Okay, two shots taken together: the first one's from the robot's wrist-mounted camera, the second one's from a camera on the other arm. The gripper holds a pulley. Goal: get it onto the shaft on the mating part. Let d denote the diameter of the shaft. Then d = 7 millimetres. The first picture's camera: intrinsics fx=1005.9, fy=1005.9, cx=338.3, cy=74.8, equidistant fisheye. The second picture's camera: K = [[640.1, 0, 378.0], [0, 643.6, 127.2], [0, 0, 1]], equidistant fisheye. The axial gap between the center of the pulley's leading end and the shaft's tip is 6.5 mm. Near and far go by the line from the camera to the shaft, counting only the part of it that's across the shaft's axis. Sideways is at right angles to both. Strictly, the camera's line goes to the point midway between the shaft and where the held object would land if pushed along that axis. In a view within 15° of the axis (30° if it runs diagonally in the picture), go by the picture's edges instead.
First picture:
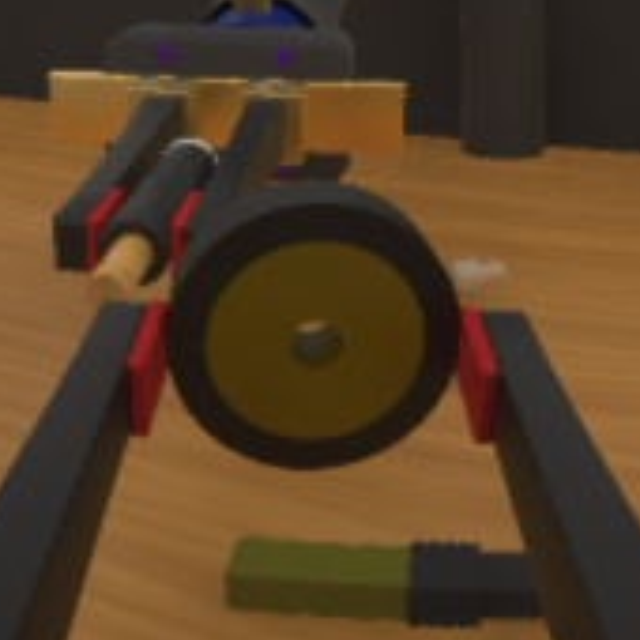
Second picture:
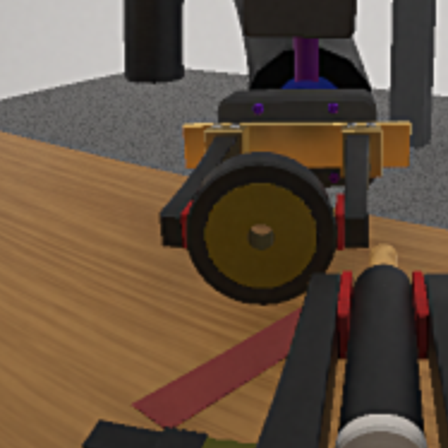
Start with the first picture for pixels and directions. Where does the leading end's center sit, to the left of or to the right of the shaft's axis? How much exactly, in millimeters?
Right, 29 mm

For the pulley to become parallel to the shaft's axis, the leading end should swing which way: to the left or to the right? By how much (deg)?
Right, 9°

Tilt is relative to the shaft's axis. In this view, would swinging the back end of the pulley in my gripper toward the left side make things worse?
No

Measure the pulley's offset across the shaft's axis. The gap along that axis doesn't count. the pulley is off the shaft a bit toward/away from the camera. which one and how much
toward, 14 mm

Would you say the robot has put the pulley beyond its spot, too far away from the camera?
No
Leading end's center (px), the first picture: [307, 310]
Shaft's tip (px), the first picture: [105, 295]
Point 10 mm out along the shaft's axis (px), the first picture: [88, 320]
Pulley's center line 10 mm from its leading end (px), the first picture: [314, 338]
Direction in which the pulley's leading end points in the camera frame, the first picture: [-0.14, -0.17, 0.98]
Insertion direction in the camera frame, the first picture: [0.03, -0.17, 0.98]
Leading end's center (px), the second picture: [261, 237]
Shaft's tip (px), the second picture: [383, 256]
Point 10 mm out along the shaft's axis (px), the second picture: [383, 242]
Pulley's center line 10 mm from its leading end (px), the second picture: [261, 224]
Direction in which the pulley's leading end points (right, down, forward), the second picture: [0.16, 0.19, -0.97]
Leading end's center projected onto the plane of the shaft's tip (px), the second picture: [256, 246]
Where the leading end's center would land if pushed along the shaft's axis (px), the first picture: [309, 293]

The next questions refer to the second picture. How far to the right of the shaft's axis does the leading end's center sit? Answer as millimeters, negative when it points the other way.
-32
